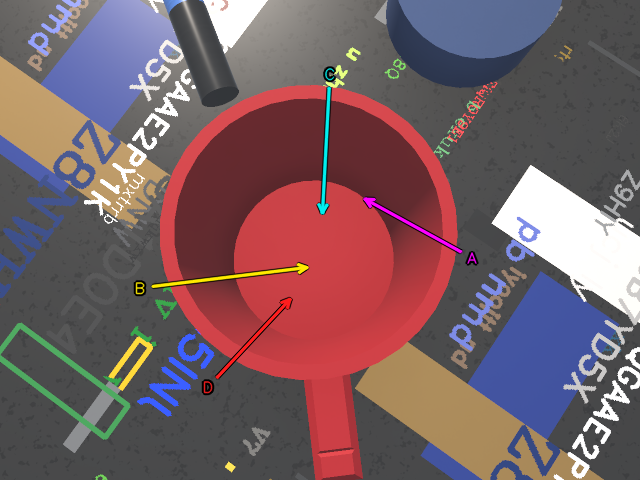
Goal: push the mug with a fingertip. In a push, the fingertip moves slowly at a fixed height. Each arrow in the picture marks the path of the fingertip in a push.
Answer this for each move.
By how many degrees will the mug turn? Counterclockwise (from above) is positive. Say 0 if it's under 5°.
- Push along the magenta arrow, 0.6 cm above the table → 31
